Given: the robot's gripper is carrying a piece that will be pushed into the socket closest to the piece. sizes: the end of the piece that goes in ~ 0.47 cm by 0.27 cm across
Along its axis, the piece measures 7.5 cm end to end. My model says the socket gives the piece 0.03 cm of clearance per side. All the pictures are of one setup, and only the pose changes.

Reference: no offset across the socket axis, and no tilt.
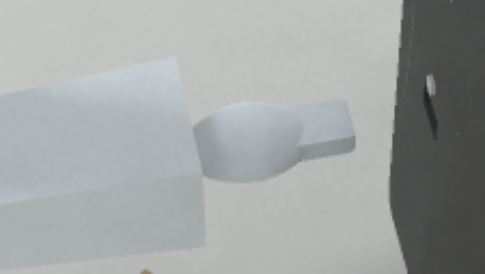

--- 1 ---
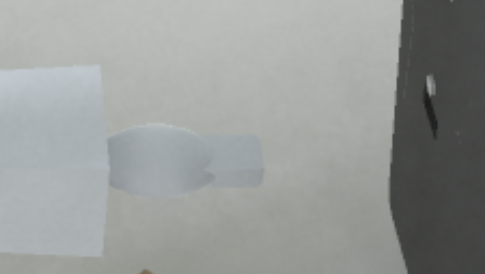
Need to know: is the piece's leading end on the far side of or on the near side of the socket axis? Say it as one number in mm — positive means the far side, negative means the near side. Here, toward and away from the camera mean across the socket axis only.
4.7

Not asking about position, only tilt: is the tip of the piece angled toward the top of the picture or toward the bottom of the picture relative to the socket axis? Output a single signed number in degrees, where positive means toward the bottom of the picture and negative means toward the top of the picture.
9

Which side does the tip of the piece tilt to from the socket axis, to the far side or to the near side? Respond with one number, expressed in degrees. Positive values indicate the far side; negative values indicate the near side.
3

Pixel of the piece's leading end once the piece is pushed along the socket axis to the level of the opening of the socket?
[425, 133]

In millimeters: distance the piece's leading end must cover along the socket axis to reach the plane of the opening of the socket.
17.2 mm

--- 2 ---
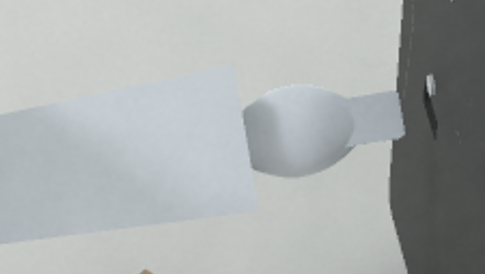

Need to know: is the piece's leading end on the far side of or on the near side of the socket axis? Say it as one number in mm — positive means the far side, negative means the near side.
-1.0

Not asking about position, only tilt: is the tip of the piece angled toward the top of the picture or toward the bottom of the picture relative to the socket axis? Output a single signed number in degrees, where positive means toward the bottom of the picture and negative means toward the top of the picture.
0

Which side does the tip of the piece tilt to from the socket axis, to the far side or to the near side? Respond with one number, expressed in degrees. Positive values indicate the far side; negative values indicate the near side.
0

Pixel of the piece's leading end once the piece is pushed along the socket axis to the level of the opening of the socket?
[431, 108]

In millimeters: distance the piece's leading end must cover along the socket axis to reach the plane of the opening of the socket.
3.3 mm

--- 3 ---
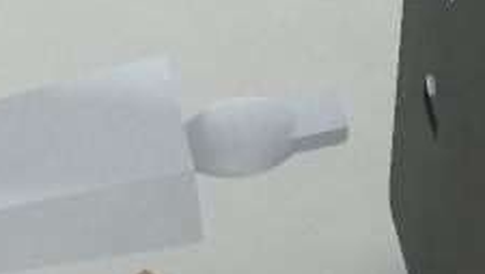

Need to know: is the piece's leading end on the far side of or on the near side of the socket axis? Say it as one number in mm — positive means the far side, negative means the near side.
0.7

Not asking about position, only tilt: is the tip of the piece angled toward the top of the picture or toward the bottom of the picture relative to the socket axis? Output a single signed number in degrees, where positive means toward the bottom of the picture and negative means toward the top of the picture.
-2

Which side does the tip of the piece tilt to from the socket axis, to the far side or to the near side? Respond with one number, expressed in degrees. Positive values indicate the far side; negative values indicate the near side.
-1

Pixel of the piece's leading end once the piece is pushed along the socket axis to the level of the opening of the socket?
[427, 101]

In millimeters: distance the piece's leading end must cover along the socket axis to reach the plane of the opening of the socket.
8.7 mm

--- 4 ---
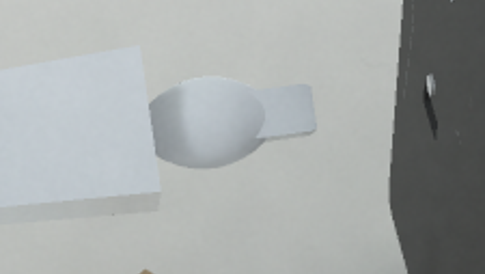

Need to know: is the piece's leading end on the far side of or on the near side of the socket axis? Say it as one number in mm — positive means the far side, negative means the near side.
-2.8

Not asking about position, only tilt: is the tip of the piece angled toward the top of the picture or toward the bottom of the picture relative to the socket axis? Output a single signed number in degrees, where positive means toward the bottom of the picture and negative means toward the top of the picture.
2

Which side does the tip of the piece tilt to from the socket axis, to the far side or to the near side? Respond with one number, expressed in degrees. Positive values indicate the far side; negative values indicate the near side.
-1

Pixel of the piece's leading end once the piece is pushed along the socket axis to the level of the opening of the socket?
[432, 89]

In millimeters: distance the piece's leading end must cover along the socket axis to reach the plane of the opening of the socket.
12.1 mm

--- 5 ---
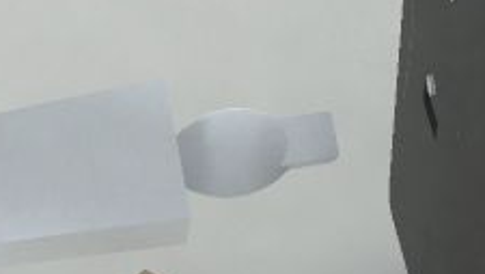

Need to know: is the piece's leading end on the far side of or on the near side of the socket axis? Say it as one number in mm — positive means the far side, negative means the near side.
2.1

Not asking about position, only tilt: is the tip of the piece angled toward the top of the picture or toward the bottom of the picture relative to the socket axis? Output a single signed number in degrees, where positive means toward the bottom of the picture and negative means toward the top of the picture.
0

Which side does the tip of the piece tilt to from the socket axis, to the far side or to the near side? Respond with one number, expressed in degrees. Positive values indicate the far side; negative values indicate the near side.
0

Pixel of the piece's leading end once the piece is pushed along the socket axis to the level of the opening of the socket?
[427, 120]

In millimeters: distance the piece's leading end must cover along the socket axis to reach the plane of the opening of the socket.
9.7 mm

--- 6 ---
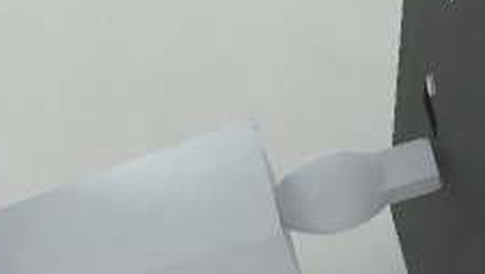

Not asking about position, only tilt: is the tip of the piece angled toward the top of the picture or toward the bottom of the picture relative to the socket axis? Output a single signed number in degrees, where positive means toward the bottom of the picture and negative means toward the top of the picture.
-7

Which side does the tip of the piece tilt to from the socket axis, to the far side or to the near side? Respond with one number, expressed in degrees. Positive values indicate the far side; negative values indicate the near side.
-9

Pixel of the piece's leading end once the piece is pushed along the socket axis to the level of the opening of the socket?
[439, 161]

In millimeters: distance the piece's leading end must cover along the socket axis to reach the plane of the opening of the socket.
0.4 mm

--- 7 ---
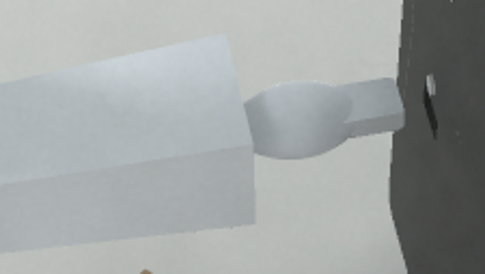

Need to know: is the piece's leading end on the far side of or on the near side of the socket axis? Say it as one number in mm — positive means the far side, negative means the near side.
0.4

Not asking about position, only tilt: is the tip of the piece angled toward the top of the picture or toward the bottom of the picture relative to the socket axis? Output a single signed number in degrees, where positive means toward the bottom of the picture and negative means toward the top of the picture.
0

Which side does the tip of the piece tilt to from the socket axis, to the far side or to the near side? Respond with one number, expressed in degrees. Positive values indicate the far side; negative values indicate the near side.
0

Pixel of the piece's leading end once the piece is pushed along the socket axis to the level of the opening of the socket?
[427, 98]

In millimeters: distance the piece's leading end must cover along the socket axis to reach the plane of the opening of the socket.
2.9 mm
